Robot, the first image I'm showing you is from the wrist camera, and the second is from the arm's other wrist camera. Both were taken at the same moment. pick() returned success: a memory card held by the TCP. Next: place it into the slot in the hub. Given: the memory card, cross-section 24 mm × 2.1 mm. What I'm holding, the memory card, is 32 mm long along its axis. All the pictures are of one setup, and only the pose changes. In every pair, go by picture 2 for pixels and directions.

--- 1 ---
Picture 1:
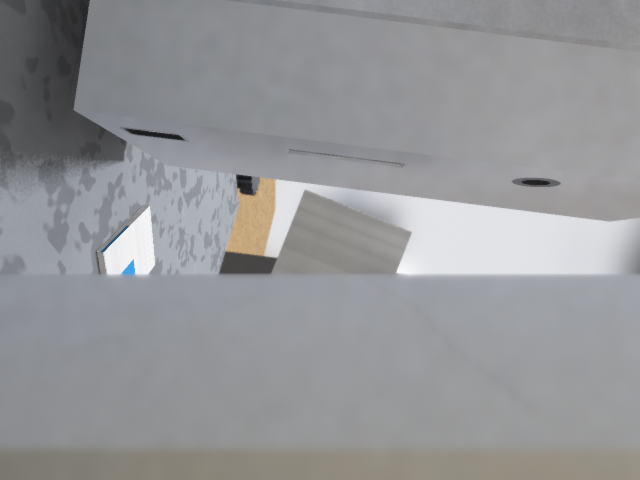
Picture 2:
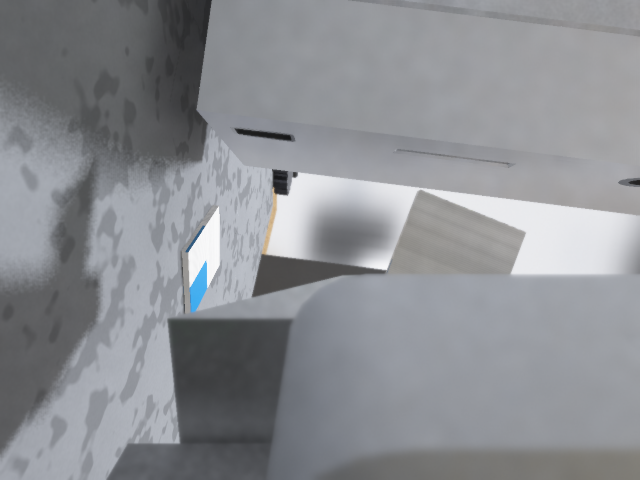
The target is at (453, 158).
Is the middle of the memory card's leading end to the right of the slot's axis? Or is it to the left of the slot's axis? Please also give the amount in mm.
4.9 mm right

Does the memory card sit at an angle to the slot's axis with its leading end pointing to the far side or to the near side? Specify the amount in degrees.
4° to the far side

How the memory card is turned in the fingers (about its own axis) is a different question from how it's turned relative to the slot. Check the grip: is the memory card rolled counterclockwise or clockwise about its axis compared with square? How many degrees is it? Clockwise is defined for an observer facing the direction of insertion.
2° clockwise
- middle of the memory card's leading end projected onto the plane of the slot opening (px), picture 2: (477, 156)

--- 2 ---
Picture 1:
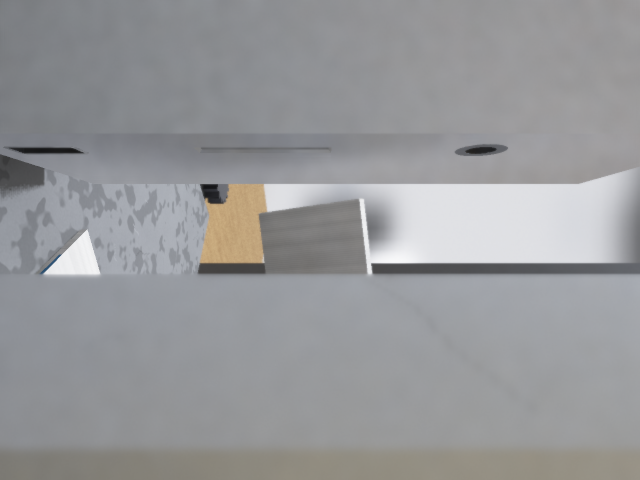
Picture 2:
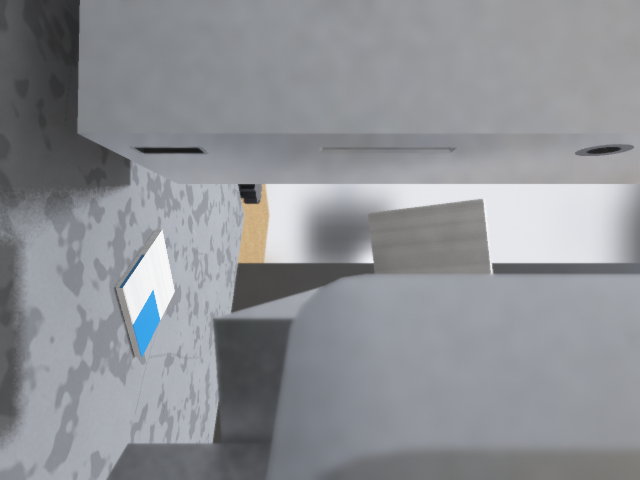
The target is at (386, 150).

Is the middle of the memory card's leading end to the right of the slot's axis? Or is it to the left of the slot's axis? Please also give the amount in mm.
7.1 mm right

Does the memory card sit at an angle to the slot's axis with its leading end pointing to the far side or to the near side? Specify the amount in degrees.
5° to the near side

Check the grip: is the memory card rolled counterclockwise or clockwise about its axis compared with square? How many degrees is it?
28° counterclockwise
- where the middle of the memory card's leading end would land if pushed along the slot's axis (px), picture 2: (423, 157)

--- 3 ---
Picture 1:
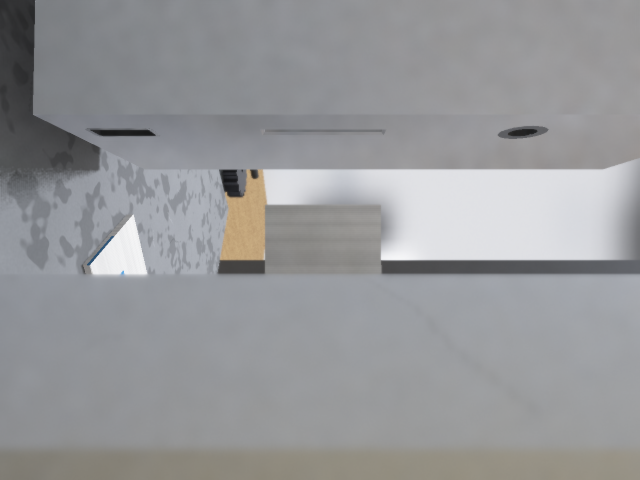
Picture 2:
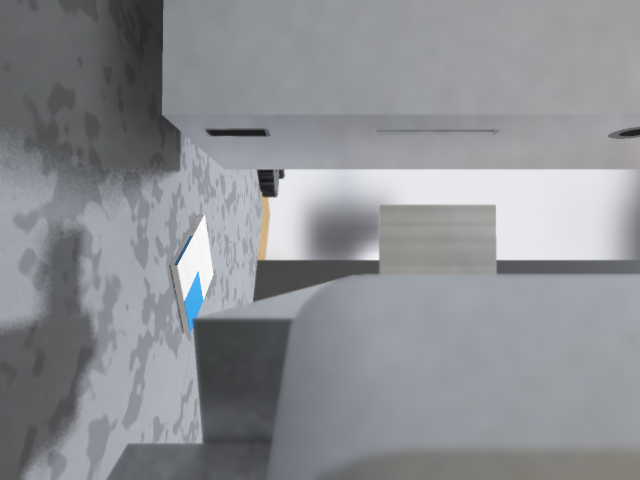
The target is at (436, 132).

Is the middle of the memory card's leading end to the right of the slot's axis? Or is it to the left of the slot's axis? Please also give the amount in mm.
0.0 mm

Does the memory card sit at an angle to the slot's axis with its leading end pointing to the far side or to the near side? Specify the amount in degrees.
0°

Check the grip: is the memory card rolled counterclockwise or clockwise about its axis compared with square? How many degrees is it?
0°
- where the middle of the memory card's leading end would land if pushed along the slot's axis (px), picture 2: (436, 132)

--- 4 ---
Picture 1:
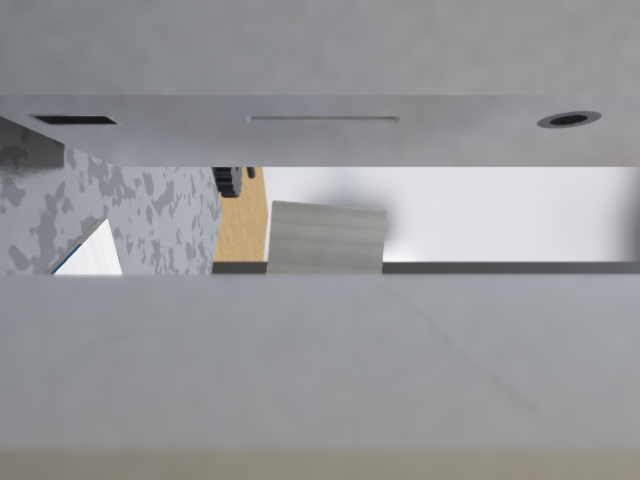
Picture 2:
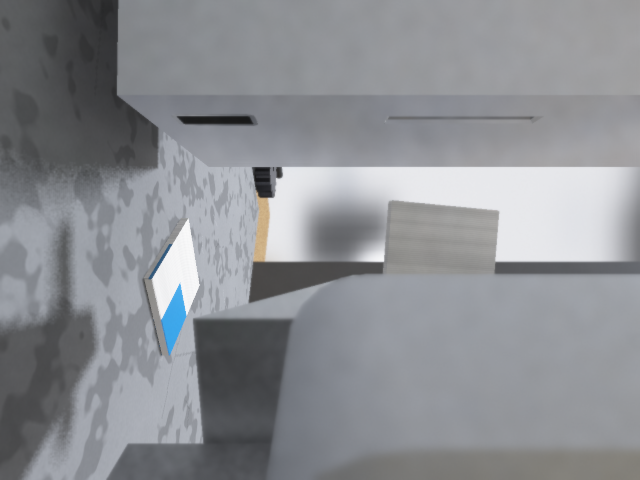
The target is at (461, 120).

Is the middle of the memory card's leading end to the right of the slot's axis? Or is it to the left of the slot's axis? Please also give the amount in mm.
3.2 mm left

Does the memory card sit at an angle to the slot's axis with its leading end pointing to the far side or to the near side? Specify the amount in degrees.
1° to the near side

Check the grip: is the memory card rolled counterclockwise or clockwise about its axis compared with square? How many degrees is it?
12° clockwise
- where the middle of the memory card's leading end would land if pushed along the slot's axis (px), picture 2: (444, 144)

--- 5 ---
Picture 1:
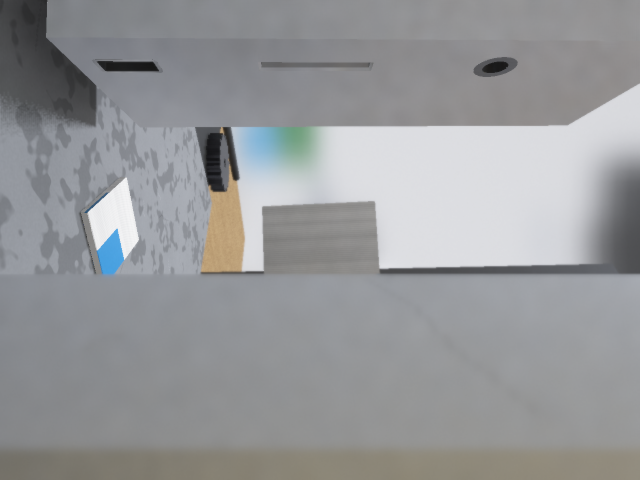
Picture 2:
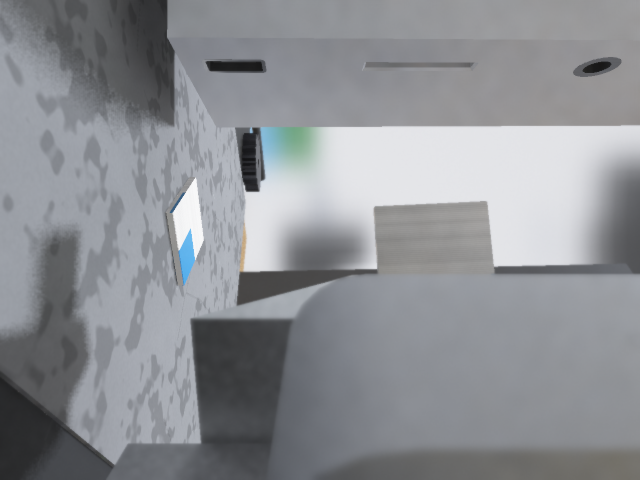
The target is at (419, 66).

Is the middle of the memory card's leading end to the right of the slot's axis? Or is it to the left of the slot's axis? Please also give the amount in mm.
0.9 mm right

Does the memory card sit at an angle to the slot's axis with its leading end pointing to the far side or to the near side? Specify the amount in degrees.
3° to the far side

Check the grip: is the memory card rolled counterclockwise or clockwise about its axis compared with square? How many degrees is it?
0°
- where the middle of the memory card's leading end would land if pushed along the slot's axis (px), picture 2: (423, 58)
